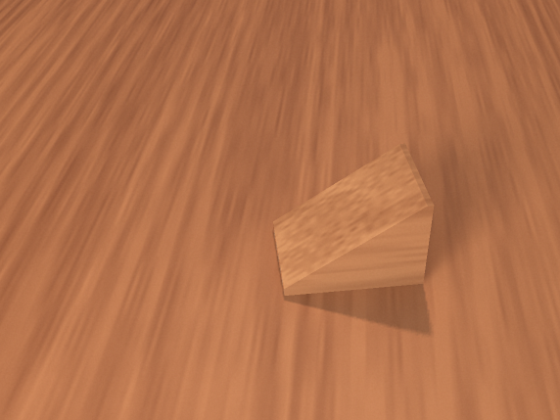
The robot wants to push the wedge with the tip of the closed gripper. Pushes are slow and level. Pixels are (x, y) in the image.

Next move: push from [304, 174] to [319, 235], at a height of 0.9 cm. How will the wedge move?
It slides, and turns counterclockwise by about 45° (seen from above).
